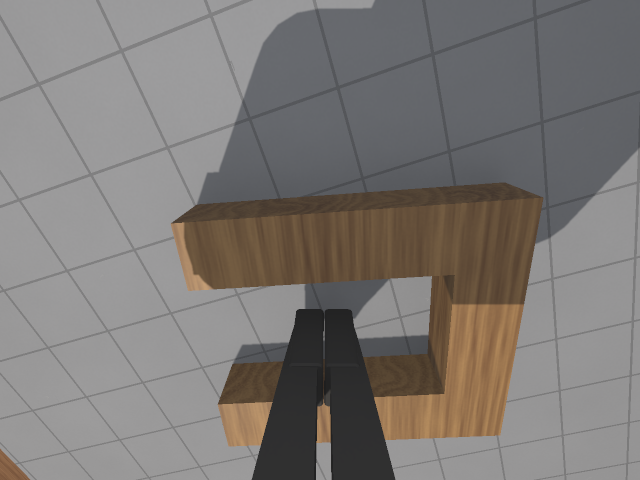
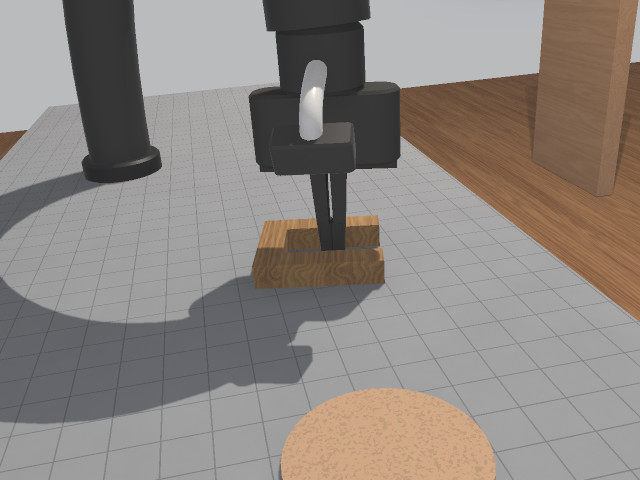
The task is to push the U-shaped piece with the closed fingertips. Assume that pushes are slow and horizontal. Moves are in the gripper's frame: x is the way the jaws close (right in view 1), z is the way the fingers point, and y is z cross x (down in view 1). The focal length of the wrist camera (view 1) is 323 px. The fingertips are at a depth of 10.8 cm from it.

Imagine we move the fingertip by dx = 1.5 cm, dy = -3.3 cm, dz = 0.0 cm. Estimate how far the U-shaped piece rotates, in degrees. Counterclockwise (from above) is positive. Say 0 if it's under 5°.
-10
